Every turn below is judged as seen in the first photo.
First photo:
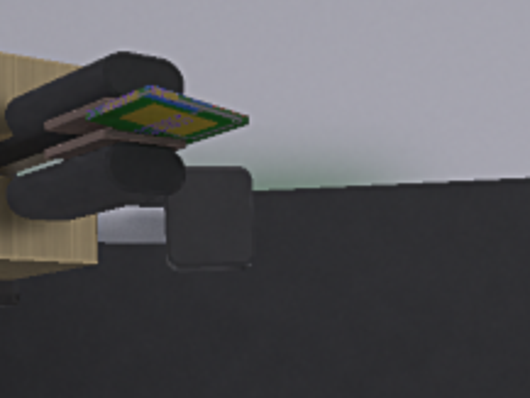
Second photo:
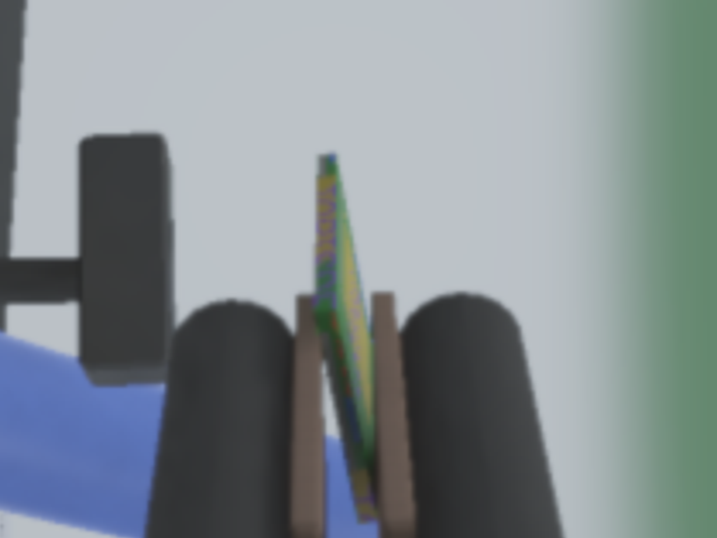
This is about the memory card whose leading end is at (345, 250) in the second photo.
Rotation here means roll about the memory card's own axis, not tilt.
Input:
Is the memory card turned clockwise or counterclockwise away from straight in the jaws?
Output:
Clockwise
